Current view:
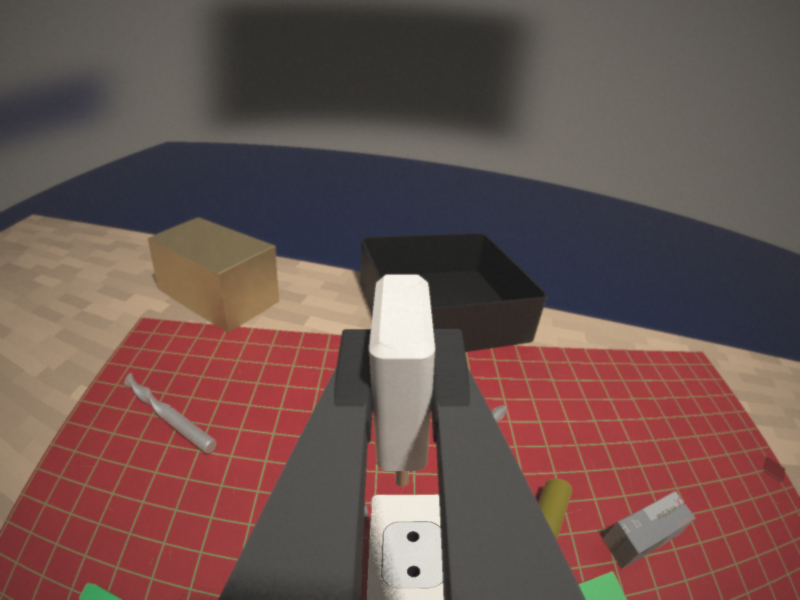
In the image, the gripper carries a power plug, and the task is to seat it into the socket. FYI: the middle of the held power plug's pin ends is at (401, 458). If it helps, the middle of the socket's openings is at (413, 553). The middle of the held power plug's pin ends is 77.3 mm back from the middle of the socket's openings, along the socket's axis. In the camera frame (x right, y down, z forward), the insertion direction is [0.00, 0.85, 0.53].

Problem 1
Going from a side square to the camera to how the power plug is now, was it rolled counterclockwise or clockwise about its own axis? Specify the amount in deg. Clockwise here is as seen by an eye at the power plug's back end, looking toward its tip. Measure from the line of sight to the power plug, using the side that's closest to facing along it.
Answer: counterclockwise, 0.1°
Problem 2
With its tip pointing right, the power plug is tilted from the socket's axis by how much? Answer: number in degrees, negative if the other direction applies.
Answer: 0.0
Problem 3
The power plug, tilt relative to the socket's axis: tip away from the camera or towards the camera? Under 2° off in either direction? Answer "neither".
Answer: neither
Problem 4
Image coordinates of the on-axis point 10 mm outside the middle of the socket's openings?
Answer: (413, 545)
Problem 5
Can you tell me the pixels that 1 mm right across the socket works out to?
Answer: 2.1
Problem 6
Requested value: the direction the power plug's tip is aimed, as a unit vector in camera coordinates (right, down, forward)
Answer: [0.00, 0.86, 0.52]
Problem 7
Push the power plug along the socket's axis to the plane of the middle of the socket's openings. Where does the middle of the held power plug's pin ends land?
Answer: (401, 552)
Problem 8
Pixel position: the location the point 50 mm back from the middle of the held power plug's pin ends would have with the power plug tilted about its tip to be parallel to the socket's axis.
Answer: (401, 341)
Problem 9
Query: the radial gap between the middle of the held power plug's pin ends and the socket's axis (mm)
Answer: 5.5 mm
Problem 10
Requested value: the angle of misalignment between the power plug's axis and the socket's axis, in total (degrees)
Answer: 0.9°
